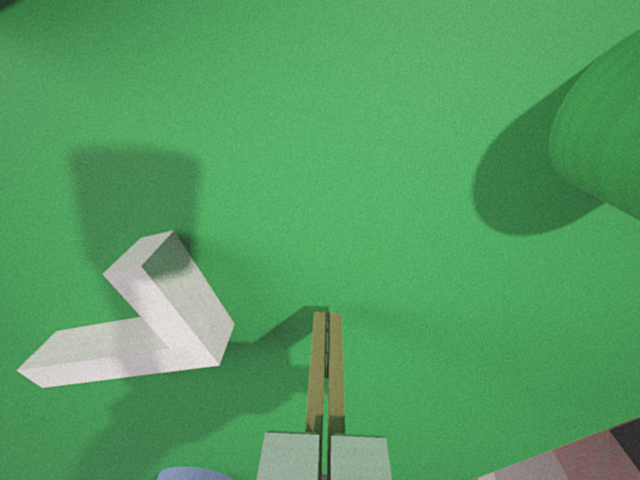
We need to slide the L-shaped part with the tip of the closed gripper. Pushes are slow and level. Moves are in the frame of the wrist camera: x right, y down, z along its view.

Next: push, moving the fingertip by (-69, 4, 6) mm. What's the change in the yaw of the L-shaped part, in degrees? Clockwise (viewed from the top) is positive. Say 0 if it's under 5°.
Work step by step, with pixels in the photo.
The push goes from (327, 319) to (184, 324).
In the photo, it goes mostly left.
The center of mass is at (140, 332). Projected to the push's height, it's at (144, 327).
The push's line passes through the center of mass.
Pushing left, through the center of mass, slides it with almost no turn.
Answer: 0
